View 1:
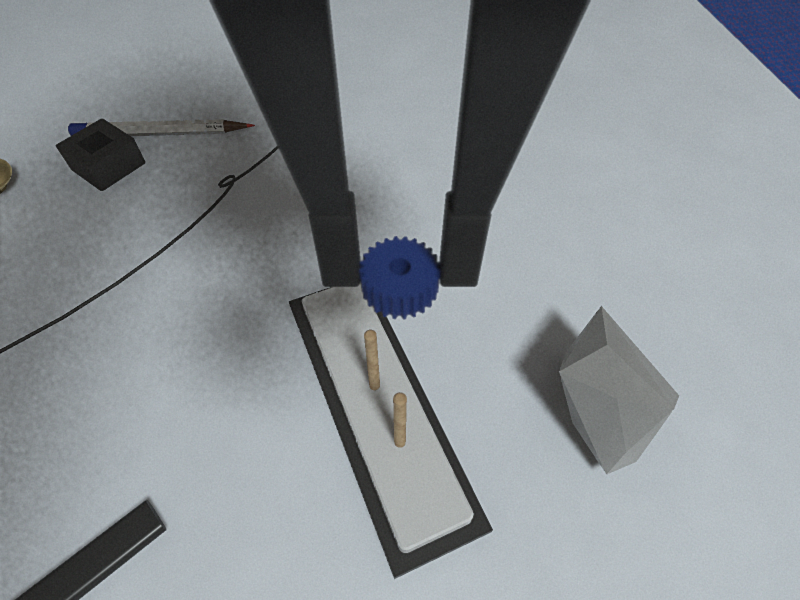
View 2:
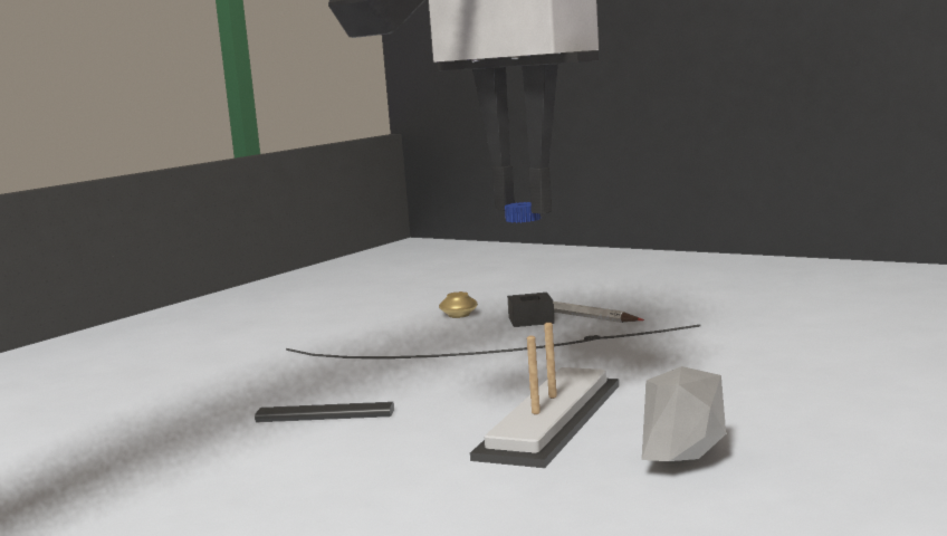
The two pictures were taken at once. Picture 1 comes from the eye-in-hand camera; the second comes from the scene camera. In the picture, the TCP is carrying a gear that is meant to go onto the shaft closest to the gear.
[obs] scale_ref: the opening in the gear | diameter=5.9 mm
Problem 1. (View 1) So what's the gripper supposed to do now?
It's lined up and straight, so slide it straight on.
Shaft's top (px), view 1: x=400, y=397
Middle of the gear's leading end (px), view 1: x=400, y=287
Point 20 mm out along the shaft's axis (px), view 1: x=400, y=374
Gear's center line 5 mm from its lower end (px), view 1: x=400, y=276
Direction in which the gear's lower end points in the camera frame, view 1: [0.00, 0.57, 0.82]
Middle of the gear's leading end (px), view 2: x=523, y=219
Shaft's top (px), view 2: x=530, y=336
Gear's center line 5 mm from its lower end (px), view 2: x=522, y=211
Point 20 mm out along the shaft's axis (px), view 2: x=528, y=305
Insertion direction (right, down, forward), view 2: [0.07, 0.98, 0.20]
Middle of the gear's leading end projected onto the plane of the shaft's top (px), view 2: x=530, y=336
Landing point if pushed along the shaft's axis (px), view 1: x=400, y=397
